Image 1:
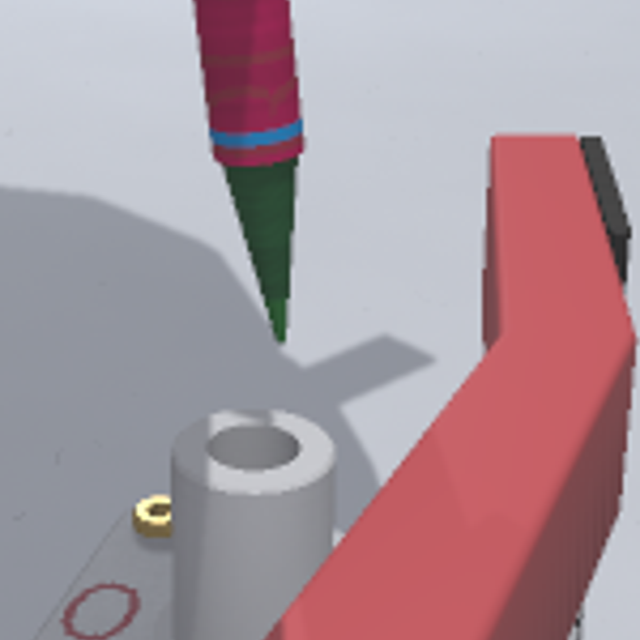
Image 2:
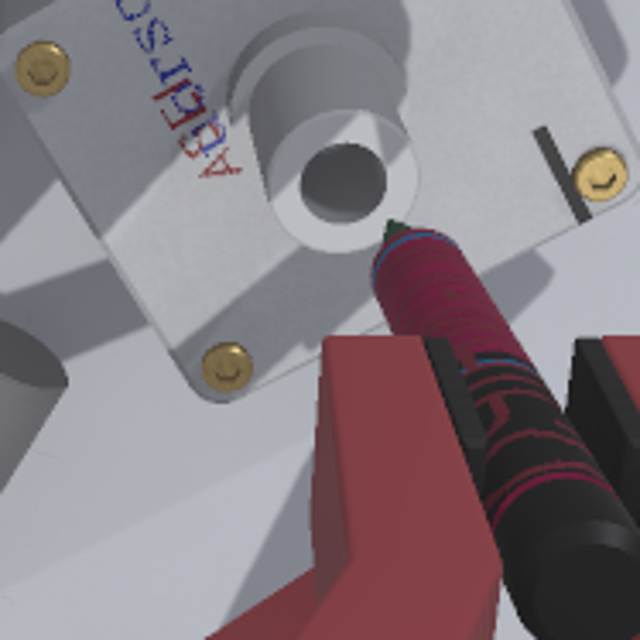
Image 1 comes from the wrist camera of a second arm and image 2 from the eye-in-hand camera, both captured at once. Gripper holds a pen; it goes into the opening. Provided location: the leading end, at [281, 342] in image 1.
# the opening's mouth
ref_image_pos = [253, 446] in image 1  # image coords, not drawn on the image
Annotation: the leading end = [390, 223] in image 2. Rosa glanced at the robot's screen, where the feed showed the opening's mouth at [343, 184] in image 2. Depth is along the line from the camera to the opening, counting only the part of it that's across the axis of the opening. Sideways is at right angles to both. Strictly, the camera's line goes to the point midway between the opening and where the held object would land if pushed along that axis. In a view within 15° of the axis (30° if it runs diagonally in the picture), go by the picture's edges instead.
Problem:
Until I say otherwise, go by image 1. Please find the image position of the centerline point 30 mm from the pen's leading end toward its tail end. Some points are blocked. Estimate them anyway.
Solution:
[244, 32]

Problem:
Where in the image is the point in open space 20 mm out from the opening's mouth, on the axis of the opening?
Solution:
[255, 255]

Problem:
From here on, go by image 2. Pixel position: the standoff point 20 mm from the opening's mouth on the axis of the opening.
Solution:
[371, 264]

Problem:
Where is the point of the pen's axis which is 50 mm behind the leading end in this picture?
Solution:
[478, 386]

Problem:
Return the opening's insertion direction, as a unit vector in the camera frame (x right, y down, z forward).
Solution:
[0.00, -0.47, 0.88]

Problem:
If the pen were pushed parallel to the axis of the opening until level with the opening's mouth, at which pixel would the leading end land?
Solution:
[376, 184]

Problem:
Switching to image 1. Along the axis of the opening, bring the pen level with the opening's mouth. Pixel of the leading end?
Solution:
[279, 435]

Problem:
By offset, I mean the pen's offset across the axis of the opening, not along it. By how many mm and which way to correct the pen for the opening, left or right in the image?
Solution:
2.5 mm left

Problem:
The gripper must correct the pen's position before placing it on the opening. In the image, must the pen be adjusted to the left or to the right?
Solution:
To the left

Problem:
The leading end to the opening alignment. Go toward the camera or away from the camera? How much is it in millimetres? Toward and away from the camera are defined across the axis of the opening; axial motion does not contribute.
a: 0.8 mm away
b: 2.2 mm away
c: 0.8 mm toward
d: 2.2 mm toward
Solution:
d

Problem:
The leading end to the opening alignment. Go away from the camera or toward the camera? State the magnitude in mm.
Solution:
toward, 2.2 mm

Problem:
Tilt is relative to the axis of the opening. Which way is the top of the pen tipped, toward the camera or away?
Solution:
away

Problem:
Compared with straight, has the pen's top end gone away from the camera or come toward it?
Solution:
Away

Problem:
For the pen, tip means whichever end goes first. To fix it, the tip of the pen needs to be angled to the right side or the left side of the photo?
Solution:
It needs to be angled to the left side.

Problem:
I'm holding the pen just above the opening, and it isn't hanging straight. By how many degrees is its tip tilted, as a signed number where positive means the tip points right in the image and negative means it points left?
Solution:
7°

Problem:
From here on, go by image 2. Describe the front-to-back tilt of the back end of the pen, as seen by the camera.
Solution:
Leaning toward the camera

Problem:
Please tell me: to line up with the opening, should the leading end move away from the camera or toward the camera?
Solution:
toward
